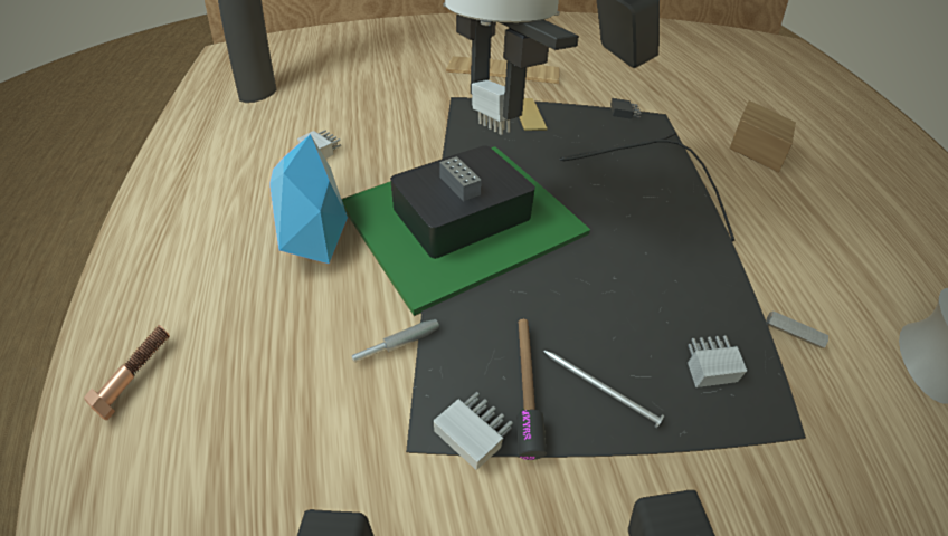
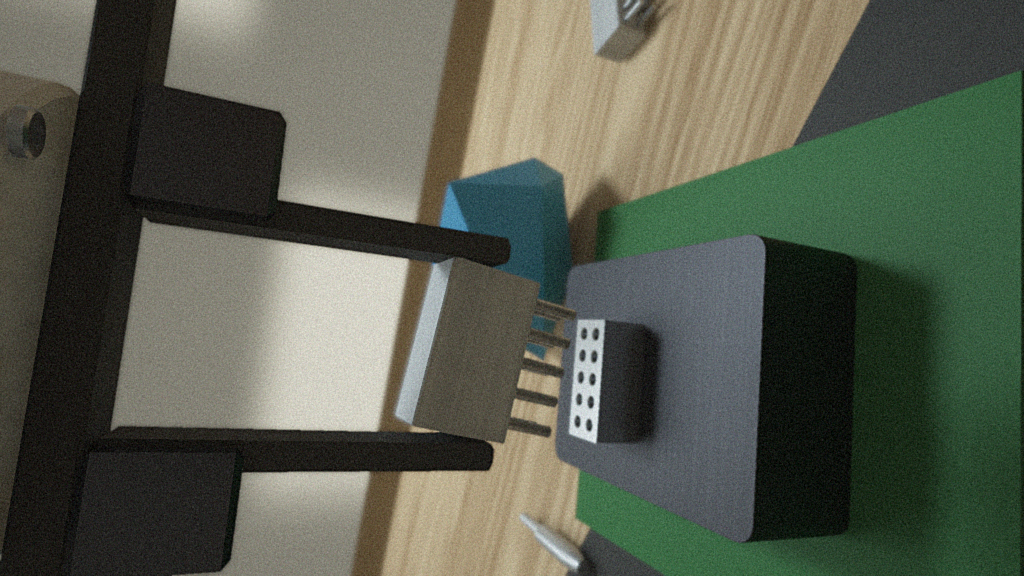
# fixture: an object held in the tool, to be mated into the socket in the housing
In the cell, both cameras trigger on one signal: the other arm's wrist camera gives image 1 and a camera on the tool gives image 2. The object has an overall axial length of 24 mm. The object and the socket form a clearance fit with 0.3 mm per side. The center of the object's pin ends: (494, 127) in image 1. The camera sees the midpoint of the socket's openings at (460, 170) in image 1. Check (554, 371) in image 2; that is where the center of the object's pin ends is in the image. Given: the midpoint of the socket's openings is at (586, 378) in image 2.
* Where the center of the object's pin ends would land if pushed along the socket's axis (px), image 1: (492, 157)
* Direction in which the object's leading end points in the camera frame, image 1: [0.04, 0.78, 0.63]
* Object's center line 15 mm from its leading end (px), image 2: (477, 352)
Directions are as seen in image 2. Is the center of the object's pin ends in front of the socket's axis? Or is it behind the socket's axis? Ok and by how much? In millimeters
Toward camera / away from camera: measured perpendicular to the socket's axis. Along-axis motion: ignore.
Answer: 24 mm in front
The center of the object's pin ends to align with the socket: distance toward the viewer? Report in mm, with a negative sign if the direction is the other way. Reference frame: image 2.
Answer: -24
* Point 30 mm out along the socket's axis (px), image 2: (462, 370)
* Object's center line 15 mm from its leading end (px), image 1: (493, 102)
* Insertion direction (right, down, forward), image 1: [-0.03, 0.68, 0.73]
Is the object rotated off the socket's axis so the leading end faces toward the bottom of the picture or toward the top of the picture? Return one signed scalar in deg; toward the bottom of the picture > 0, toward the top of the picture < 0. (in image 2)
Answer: 9
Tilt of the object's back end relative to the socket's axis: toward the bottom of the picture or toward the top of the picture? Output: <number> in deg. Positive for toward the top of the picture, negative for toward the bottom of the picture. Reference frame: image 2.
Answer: 9
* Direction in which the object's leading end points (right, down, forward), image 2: [0.88, 0.27, 0.38]
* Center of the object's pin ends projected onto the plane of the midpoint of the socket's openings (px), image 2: (651, 378)
